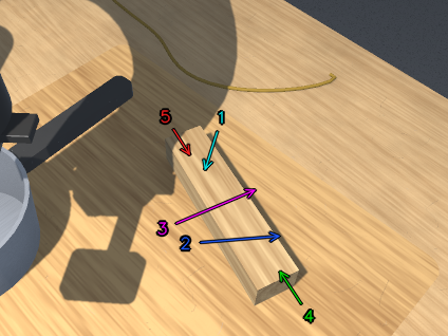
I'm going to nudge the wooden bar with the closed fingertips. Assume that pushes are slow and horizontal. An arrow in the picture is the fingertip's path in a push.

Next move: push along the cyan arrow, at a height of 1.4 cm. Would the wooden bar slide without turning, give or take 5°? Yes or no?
No
